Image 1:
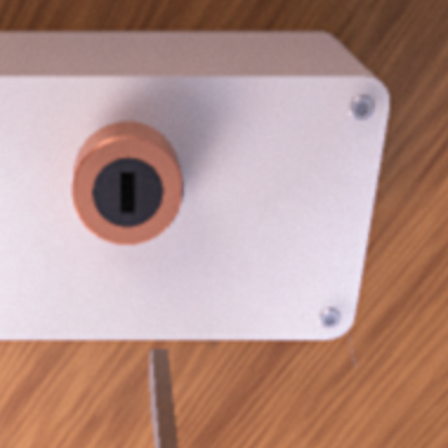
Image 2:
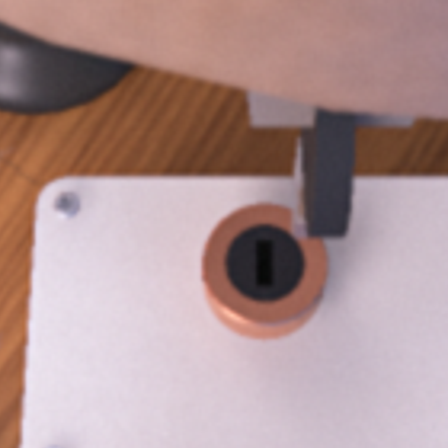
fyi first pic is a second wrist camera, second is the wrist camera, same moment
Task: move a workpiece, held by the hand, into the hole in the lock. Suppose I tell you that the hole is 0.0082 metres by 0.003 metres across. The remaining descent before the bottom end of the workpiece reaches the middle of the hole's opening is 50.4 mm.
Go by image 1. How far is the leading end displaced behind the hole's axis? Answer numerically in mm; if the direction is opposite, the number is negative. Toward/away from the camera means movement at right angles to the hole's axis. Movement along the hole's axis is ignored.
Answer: 9
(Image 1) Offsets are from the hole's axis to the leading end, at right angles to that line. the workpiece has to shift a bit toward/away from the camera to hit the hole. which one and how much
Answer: toward, 9 mm
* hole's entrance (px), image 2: (265, 262)
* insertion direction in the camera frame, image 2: [0.00, 0.42, 0.91]
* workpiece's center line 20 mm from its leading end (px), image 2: (310, 174)
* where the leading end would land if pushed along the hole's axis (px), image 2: (285, 313)
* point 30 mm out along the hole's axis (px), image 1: (132, 253)
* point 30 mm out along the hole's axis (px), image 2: (270, 205)
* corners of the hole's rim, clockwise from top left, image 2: (256, 239), (273, 239), (274, 286), (256, 286)
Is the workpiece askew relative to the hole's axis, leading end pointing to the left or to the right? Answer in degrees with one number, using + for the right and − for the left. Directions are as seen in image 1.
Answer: 1
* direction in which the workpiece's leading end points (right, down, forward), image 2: [0.00, 0.37, 0.93]
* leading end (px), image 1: (157, 359)
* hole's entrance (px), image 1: (127, 193)
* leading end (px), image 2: (301, 217)
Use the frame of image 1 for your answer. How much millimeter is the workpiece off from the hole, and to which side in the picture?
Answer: 2 mm to the right
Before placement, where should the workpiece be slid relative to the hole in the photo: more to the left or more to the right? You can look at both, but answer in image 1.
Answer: It should be slid more to the left.
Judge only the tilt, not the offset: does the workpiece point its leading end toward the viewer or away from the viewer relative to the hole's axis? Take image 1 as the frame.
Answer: toward
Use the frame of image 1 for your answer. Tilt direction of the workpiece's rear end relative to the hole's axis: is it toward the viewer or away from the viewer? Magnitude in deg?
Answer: 4 deg away
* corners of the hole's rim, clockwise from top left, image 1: (120, 171), (136, 171), (135, 213), (119, 213)
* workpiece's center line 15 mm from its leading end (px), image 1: (162, 417)
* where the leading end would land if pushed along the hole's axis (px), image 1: (143, 236)
